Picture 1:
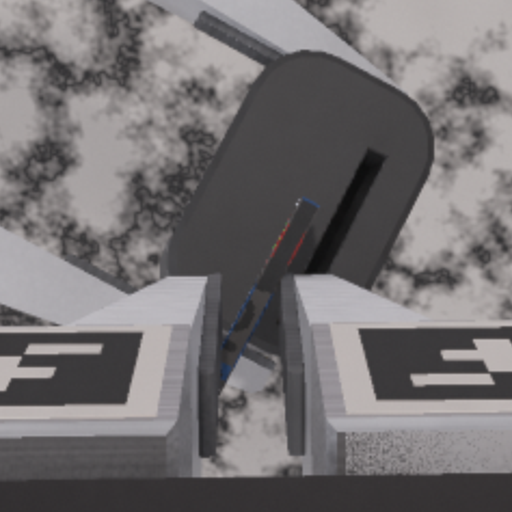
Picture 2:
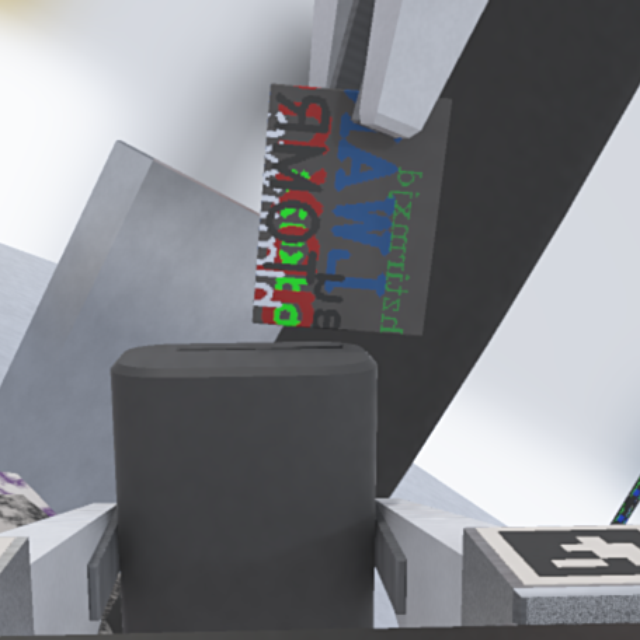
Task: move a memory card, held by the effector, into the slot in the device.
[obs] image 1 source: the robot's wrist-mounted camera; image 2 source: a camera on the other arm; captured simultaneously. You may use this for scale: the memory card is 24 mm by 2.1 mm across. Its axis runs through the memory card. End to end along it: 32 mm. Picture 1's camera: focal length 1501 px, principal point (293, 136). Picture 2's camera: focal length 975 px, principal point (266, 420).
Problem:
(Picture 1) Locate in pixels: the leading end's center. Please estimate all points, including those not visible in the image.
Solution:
(257, 296)

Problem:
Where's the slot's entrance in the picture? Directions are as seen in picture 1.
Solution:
(332, 239)

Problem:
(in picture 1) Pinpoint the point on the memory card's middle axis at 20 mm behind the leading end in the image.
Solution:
(255, 303)

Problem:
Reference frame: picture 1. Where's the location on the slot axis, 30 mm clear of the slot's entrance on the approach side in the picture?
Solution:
(372, 224)

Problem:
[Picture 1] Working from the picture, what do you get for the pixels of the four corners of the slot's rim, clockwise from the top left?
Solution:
(368, 148), (386, 157), (295, 332), (278, 323)

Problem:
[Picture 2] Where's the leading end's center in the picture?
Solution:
(336, 328)

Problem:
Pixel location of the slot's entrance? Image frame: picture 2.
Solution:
(260, 348)

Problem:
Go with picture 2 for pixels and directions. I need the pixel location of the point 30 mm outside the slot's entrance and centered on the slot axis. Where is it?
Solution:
(257, 136)

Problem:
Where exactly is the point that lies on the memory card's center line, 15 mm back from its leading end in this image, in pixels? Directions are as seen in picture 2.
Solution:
(347, 221)

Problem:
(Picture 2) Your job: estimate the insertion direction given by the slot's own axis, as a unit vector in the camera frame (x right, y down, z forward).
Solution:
[0.01, 0.98, 0.22]

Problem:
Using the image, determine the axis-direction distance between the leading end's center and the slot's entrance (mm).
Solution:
3.4

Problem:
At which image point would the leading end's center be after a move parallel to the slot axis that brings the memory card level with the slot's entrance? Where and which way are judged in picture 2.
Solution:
(336, 352)

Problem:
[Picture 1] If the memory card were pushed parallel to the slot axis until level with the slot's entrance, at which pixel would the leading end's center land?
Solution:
(254, 297)

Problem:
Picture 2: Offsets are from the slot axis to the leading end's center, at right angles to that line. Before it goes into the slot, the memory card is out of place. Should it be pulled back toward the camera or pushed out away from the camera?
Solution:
Pushed out

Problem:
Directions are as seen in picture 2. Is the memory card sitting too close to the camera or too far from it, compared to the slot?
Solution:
Too close

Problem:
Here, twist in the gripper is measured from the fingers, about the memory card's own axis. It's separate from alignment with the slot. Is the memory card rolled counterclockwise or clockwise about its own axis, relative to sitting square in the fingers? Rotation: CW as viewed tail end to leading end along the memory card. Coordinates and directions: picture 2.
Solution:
clockwise

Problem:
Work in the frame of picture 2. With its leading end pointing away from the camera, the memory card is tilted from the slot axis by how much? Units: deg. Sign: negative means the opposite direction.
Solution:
3

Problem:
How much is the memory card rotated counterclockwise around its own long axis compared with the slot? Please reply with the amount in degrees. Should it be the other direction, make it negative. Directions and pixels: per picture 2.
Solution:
0

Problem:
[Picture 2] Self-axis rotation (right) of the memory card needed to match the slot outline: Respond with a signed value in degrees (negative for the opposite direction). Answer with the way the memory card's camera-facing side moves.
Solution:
0

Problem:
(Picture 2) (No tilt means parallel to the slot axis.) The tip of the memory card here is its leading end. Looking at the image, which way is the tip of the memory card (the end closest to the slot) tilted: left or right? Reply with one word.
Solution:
left

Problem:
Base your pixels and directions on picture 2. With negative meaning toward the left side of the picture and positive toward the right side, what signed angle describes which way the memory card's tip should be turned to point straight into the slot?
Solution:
+5°

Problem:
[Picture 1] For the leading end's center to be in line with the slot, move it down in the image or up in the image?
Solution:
up
